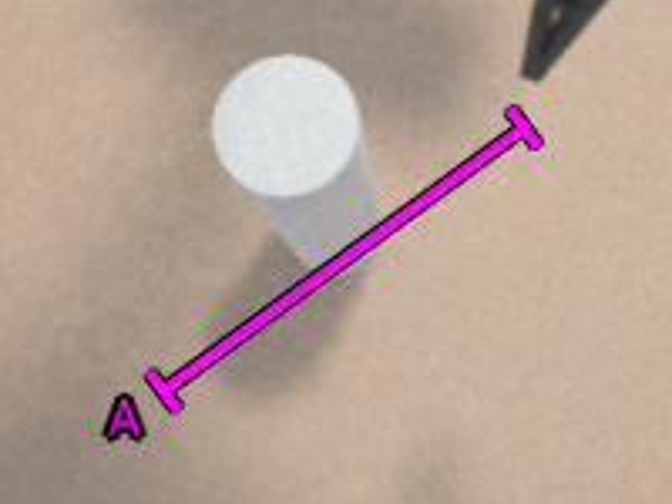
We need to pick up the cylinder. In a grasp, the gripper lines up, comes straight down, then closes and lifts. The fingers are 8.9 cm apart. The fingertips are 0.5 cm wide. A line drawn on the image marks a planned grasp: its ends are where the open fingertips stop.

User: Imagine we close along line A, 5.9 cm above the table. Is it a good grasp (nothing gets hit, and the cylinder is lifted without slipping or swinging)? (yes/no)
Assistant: no
